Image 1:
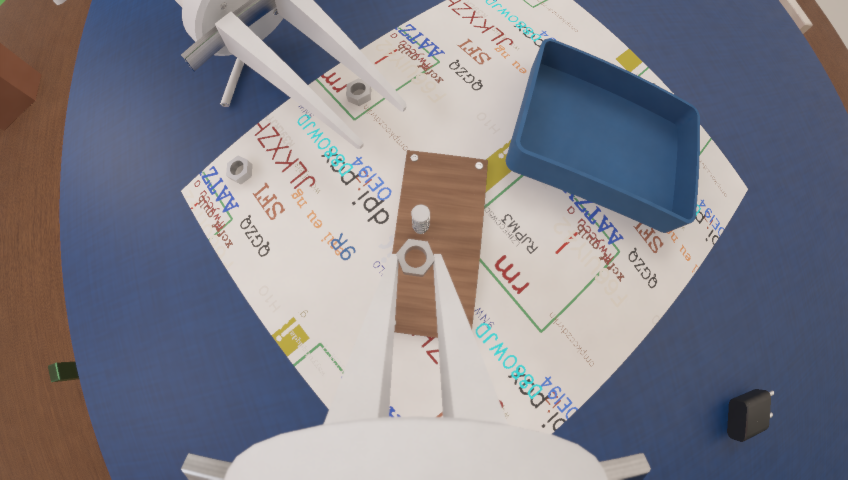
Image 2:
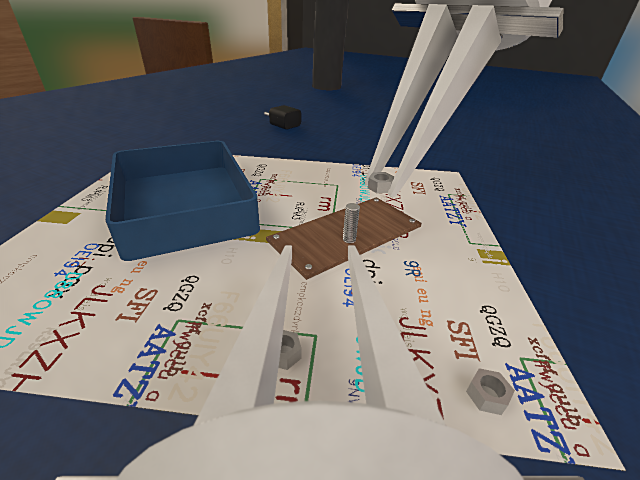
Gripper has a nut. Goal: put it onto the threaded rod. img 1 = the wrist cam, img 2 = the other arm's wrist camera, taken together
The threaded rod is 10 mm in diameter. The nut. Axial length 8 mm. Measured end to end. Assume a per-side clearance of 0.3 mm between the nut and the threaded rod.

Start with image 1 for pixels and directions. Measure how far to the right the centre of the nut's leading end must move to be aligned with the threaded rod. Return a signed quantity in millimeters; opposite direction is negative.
+2.6

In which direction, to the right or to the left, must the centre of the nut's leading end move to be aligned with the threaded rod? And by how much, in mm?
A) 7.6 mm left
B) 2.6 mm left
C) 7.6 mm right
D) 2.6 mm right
D

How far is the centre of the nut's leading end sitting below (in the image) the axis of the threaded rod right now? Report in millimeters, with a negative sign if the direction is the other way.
+25.6

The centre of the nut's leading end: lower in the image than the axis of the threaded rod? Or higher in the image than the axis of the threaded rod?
lower
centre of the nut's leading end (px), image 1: (415, 260)
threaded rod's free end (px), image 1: (420, 213)
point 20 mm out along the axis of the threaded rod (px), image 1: (420, 201)
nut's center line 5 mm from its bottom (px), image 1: (415, 258)
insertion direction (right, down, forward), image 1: [0.01, 0.18, 0.98]
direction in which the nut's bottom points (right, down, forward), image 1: [0.00, 0.22, 0.98]
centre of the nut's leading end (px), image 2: (380, 188)
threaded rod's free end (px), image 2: (352, 206)
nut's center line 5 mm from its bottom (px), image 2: (381, 181)
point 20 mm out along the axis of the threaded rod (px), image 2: (355, 179)
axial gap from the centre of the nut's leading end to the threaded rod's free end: 6.5 mm
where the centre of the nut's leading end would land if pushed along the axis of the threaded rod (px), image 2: (379, 196)
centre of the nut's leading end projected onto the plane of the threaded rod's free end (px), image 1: (415, 261)
